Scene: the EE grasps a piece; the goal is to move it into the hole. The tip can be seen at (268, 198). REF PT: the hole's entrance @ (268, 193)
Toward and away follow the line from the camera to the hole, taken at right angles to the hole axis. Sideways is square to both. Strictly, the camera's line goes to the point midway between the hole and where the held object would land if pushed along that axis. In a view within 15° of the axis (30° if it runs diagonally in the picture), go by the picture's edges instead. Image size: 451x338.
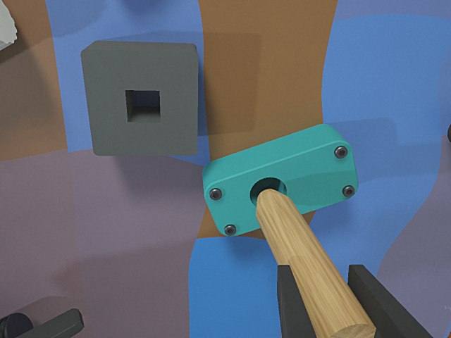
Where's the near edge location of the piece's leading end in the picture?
(264, 190)

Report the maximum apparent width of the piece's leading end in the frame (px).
22 px

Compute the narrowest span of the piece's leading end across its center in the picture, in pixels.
18 px

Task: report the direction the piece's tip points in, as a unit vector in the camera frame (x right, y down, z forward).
[-0.20, -0.46, 0.86]

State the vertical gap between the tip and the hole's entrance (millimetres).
4.0 mm

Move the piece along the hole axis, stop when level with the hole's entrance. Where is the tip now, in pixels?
(266, 193)

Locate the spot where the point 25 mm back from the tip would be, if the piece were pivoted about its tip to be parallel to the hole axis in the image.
(281, 233)

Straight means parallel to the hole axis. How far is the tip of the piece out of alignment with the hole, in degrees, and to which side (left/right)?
5.2 degrees, left

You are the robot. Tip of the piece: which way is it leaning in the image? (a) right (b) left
b

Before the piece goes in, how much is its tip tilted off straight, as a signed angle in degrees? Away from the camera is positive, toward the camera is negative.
-2.4°
